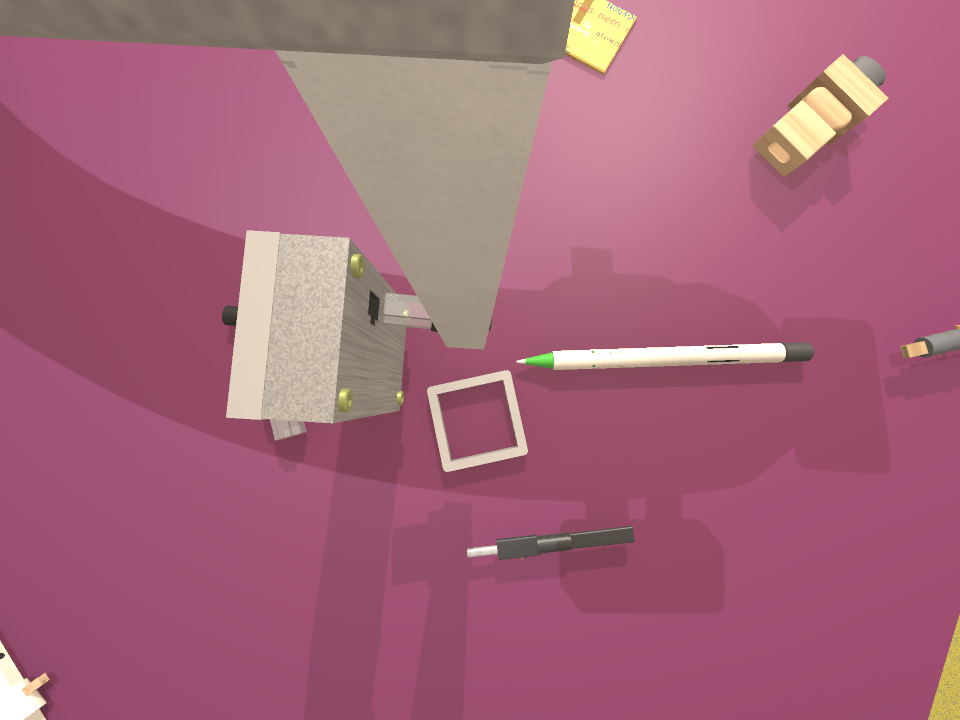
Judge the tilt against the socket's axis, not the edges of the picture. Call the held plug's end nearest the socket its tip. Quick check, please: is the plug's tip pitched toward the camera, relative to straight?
Yes
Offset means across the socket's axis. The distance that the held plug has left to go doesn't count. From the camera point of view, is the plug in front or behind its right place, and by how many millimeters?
Behind, 2 mm
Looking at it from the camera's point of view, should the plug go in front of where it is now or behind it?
front
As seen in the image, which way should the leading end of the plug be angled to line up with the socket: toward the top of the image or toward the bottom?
bottom
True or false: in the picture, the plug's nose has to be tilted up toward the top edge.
False
